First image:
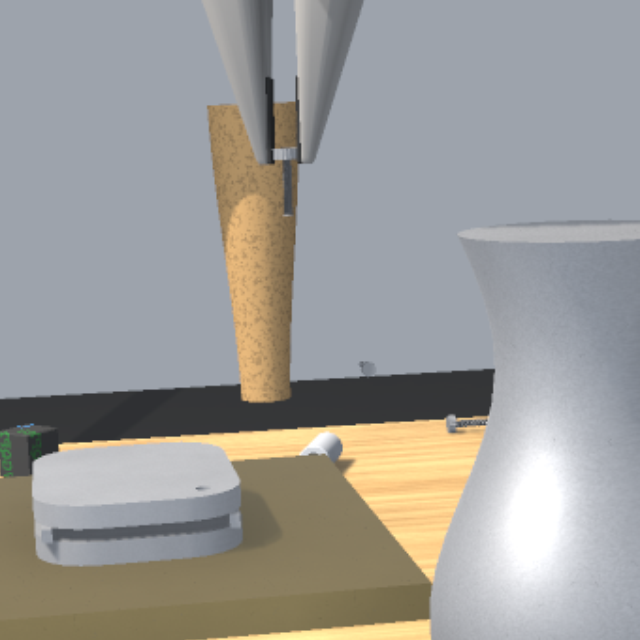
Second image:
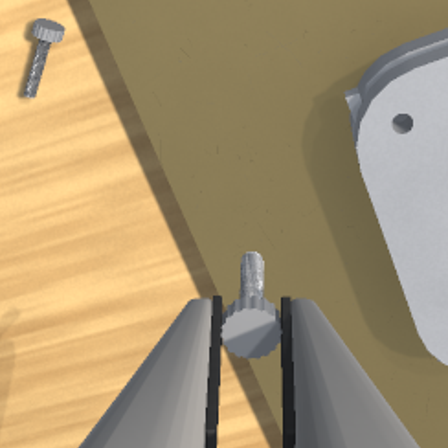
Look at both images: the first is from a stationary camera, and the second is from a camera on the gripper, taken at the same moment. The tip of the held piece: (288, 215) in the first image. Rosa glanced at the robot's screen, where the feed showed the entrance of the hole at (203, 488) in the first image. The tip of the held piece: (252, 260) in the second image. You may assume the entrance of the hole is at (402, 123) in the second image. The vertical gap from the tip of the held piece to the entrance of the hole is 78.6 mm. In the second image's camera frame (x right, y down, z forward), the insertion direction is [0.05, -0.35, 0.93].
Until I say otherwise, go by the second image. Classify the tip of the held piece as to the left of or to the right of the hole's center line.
left
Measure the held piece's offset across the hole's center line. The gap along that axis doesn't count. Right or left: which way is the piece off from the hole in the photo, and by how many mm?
Left, 28 mm
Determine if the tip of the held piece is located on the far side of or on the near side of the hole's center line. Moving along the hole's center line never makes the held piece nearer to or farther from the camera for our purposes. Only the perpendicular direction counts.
near side
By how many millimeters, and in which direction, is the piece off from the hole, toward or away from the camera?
17 mm toward the camera
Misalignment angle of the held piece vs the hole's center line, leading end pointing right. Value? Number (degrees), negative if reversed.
0
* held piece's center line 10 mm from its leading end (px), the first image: (286, 178)
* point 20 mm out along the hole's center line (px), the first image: (199, 420)
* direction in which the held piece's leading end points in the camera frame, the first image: [0.04, 0.98, 0.17]
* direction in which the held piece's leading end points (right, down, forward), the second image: [0.05, -0.35, 0.93]
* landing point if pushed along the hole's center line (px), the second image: (252, 72)
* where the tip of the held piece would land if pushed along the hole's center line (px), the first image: (300, 498)
